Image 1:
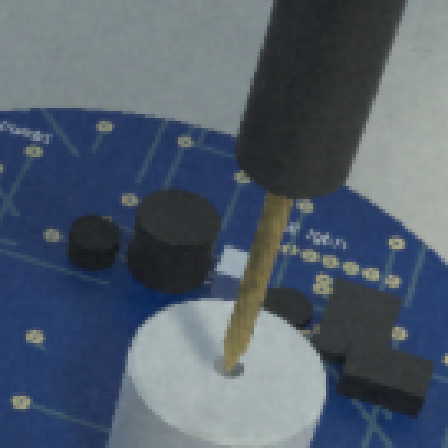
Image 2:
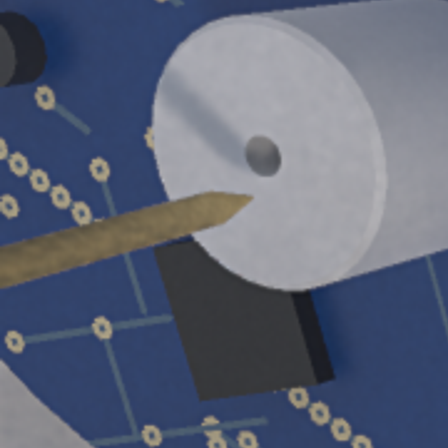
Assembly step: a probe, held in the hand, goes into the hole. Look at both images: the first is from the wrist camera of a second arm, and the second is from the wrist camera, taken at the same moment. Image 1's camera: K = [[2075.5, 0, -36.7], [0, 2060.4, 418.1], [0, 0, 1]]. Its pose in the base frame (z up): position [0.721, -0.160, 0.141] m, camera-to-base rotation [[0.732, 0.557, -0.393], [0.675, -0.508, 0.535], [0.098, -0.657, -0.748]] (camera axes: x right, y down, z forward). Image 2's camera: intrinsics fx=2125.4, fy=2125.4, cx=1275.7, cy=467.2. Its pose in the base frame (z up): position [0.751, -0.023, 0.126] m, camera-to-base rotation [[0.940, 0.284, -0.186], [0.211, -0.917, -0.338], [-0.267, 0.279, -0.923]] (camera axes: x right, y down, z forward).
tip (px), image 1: x=228, y=369
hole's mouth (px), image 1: x=228, y=367
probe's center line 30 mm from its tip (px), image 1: x=319, y=69
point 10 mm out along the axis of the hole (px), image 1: x=255, y=275
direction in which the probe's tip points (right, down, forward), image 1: [-0.10, 0.63, 0.77]
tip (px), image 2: x=251, y=197
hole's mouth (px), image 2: x=263, y=156
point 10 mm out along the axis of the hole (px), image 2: x=126, y=184
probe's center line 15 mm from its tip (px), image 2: x=39, y=257
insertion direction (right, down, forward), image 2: [0.27, -0.28, 0.92]
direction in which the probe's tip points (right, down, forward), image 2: [0.25, -0.31, 0.92]
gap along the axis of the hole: 1.9 mm
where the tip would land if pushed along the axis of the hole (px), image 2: x=275, y=192
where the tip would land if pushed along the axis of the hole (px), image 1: x=223, y=385
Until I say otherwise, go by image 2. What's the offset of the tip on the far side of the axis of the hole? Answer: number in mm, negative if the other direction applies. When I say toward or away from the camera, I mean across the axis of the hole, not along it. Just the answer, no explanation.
0.0
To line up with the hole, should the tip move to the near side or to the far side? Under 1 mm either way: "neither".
neither
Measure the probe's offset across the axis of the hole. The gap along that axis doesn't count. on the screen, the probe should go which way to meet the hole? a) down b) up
b
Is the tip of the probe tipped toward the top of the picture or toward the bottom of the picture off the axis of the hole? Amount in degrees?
up, 2 degrees
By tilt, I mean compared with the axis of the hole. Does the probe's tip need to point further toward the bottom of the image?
Yes
